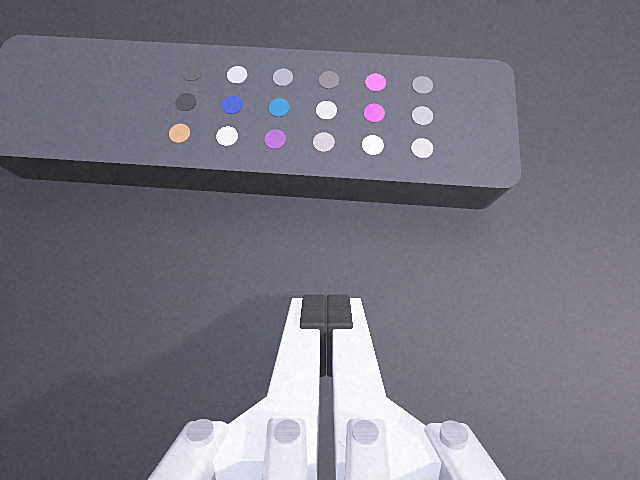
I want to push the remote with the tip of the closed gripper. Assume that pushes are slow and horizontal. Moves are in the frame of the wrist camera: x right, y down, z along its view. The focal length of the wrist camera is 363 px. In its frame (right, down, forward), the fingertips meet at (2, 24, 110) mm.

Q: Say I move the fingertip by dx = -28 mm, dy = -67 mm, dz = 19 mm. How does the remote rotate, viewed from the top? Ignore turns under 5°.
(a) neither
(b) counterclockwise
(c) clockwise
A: a
